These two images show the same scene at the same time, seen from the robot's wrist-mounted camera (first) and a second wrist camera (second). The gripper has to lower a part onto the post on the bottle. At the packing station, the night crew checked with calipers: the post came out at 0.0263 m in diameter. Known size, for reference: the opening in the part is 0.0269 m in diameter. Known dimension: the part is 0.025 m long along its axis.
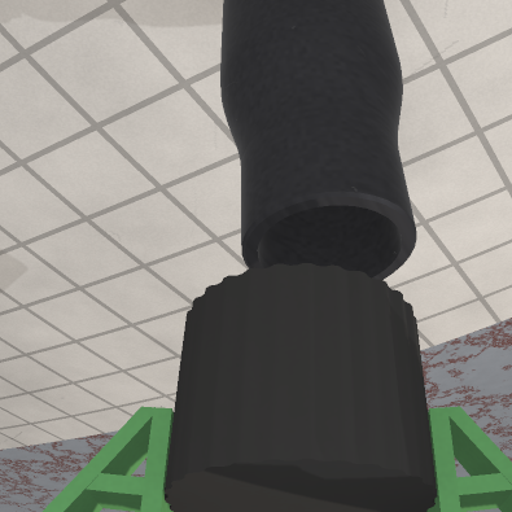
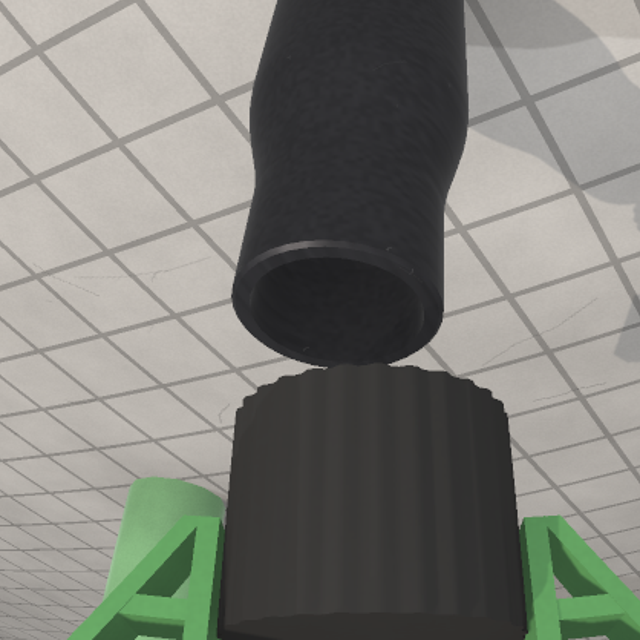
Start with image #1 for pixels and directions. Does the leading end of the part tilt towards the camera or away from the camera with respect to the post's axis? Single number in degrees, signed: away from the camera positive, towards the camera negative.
4

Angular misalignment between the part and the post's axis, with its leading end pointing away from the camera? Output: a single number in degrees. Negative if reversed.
4

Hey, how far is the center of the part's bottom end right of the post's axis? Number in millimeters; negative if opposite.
-5.1

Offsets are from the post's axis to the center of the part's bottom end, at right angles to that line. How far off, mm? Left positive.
5.1 mm

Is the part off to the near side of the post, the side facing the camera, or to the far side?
near

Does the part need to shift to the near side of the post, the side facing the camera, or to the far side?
far

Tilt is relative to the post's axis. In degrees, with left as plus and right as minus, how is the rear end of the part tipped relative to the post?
+3°

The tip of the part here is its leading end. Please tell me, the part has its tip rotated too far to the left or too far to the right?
Too far to the right.
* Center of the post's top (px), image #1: [330, 250]
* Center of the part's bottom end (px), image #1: [301, 332]
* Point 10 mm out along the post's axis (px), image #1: [336, 306]
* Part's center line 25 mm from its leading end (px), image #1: [300, 505]
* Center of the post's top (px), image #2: [336, 313]
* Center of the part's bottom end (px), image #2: [371, 428]
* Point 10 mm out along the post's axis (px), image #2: [328, 381]
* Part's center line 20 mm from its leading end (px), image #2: [372, 596]
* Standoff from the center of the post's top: 14.9 mm
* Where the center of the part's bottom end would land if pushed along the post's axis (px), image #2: [378, 324]
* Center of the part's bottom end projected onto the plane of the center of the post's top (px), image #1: [294, 245]

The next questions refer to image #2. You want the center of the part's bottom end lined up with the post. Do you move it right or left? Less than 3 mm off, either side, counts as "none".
Left

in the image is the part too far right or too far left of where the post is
too far right
